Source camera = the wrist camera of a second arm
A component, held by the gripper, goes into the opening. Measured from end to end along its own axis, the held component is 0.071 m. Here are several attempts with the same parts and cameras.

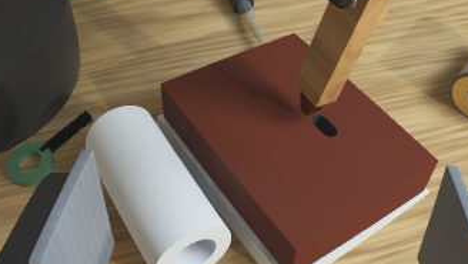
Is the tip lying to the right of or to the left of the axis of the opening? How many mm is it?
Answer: Left, 8 mm
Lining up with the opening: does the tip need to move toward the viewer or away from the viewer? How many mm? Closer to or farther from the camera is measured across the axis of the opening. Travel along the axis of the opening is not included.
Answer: Toward, 2 mm
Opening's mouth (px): (324, 125)
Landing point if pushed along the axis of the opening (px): (304, 117)
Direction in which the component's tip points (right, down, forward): [-0.29, 0.62, 0.73]
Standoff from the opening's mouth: 3 mm

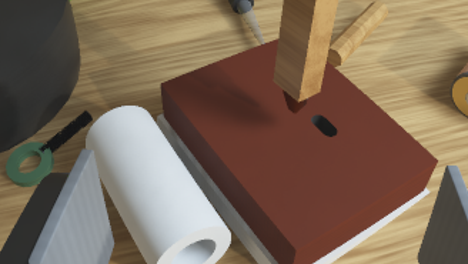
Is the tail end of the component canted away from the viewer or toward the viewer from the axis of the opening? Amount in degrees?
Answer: Away, 3.1 deg
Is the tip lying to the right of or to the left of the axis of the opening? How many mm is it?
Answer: Left, 13 mm
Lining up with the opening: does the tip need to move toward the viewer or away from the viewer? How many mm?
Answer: Away, 3 mm
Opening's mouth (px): (324, 125)
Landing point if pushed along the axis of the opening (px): (290, 125)
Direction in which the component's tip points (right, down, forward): [-0.10, 0.69, 0.72]
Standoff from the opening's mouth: 8 mm

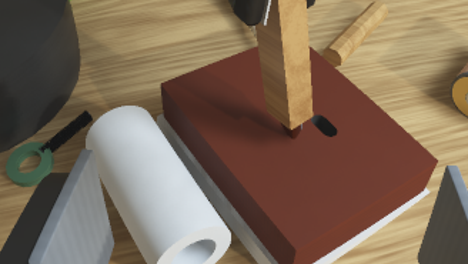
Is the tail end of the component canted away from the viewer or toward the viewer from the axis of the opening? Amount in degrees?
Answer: Away, 0.4 deg
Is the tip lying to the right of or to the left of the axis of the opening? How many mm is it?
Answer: Left, 11 mm
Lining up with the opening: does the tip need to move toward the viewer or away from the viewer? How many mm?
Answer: Away, 9 mm
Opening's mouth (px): (324, 125)
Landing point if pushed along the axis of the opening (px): (291, 136)
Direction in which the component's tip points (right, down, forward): [0.09, 0.68, 0.73]
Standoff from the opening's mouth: 0 mm

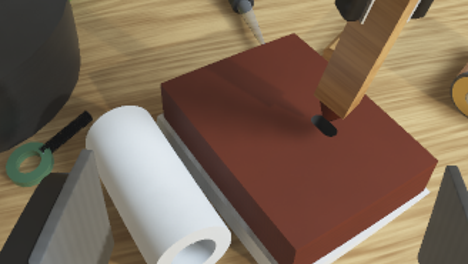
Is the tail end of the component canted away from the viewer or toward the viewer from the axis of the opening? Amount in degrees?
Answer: Toward, 7.1 deg
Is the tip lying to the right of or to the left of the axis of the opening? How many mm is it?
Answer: 0 mm
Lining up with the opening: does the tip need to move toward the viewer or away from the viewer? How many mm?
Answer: Away, 2 mm
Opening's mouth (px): (324, 125)
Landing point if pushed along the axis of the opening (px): (324, 129)
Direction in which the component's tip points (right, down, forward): [-0.22, 0.51, 0.83]
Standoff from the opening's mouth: 6 mm

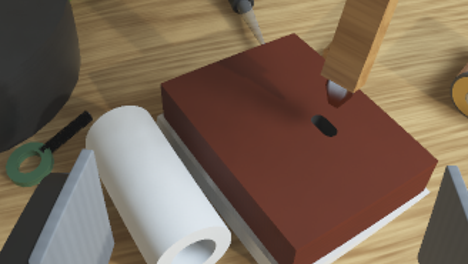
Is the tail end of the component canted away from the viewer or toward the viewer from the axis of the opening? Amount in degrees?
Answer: Away, 12.5 deg
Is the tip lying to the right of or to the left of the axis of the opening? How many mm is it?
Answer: Right, 2 mm
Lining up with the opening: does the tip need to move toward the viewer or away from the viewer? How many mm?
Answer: 0 mm
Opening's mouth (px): (324, 125)
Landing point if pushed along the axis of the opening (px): (328, 127)
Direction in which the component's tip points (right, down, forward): [-0.25, 0.76, 0.60]
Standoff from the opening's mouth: 12 mm

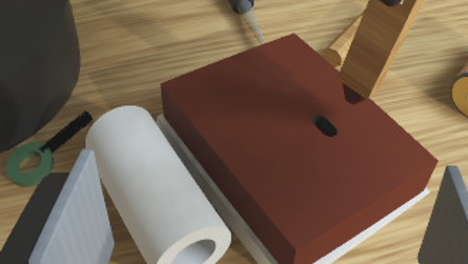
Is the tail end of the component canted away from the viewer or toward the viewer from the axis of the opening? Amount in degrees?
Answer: Toward, 4.0 deg
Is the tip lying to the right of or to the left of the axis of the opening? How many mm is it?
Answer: Right, 7 mm
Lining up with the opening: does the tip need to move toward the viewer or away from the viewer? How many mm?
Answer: Toward, 7 mm
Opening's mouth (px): (324, 125)
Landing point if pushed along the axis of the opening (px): (345, 118)
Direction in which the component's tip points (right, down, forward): [-0.19, 0.56, 0.81]
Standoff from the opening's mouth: 9 mm
